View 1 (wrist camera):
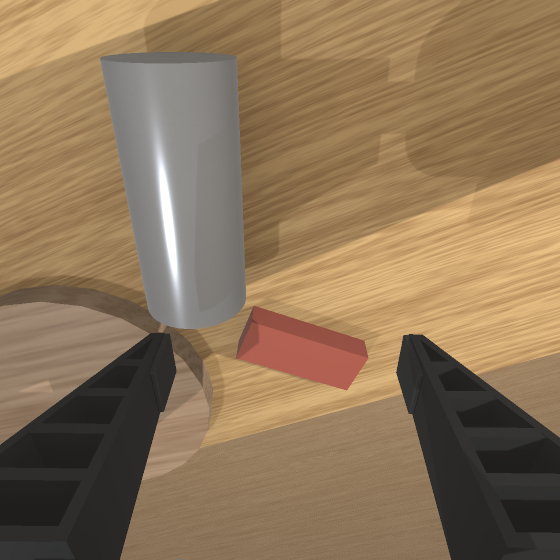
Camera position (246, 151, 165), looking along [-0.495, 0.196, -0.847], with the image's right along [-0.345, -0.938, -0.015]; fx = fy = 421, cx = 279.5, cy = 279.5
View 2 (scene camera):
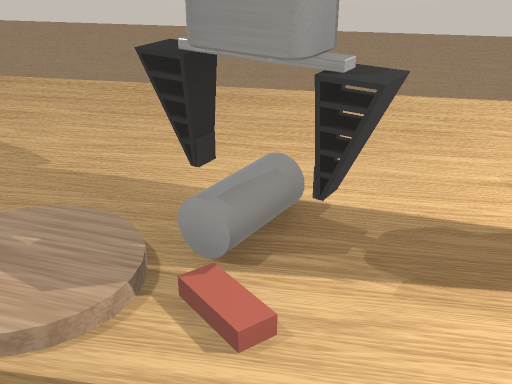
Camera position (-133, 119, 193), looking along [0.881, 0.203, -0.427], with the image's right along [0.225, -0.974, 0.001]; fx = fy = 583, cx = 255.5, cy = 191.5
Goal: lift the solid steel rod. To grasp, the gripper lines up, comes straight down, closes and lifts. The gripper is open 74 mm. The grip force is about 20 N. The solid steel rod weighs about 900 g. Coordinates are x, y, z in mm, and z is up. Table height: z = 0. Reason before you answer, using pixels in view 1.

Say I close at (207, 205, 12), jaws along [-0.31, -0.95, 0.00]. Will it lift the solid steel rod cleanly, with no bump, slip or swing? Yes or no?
Open fingertips: (94, 190) and (288, 185)
Their height above the table: 12 mm
Way in: clear.
The fingers overlap it by 29 mm from their tips.
Width at the pads: 41 mm
Once gripped, the pads press on it head-on.
Weight: about 900 g
Center of mass: (186, 196), 0 mm horizontally from the middle of where it's gripped
The pads can hold that.
Answer: Yes
